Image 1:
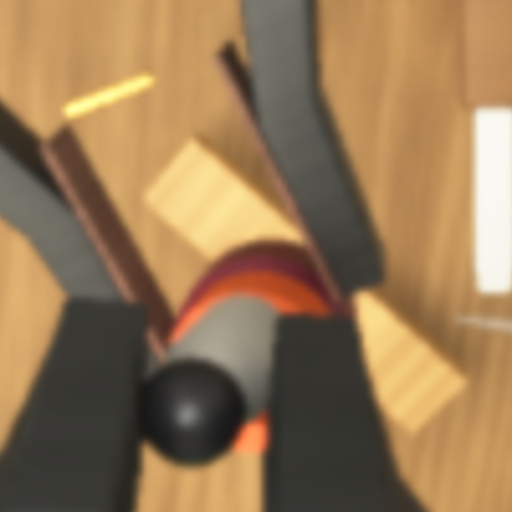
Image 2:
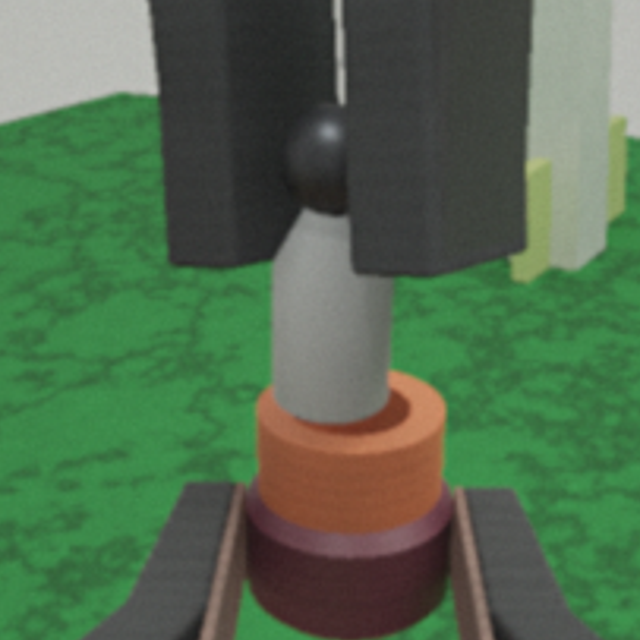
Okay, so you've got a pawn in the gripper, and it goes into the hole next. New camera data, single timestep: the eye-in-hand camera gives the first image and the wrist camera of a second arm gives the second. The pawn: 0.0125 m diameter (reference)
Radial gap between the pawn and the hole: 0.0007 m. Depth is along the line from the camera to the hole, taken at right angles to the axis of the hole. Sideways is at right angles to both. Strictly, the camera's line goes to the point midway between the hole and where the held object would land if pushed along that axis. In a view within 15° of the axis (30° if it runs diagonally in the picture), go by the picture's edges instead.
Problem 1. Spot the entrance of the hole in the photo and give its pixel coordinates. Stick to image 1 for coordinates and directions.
(249, 373)
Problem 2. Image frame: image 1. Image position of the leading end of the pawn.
(244, 344)
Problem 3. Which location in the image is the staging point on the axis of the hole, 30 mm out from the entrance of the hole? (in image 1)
(204, 470)
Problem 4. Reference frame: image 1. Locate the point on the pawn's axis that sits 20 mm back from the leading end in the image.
(206, 392)
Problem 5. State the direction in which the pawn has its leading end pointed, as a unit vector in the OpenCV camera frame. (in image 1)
[0.19, -0.31, 0.93]
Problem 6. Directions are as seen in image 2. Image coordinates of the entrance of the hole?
(350, 406)
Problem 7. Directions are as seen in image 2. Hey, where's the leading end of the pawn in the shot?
(330, 395)
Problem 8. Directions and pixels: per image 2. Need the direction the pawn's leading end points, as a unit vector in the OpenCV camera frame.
[-0.02, 0.92, 0.39]
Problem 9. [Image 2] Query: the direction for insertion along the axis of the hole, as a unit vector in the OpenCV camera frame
[-0.01, 0.94, 0.33]
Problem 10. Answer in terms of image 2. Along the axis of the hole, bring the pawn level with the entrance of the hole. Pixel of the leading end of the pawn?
(330, 425)
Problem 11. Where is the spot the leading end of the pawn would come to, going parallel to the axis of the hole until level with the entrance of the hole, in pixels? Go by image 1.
(248, 335)
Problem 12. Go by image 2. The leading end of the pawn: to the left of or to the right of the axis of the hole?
Left
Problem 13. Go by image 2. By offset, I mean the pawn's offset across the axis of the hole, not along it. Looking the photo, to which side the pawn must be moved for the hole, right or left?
Right
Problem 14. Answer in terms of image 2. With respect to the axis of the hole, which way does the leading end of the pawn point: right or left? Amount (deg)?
Left, 1 degree
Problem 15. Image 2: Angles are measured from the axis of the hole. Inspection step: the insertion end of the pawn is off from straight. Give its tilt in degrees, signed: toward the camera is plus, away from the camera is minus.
-4°
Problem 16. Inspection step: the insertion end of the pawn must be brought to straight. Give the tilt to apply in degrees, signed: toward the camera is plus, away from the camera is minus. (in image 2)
4°
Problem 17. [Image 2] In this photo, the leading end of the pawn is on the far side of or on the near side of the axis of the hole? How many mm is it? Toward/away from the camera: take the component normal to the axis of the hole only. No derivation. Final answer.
Near side, 5 mm
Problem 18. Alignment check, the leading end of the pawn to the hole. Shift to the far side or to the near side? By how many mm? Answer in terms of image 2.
Far side, 5 mm
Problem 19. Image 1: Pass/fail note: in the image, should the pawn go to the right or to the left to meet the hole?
To the right
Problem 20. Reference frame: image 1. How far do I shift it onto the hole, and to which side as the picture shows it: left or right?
2 mm to the right
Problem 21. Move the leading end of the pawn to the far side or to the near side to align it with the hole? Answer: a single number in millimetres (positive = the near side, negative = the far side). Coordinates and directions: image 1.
-5
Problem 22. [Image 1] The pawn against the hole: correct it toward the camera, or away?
away
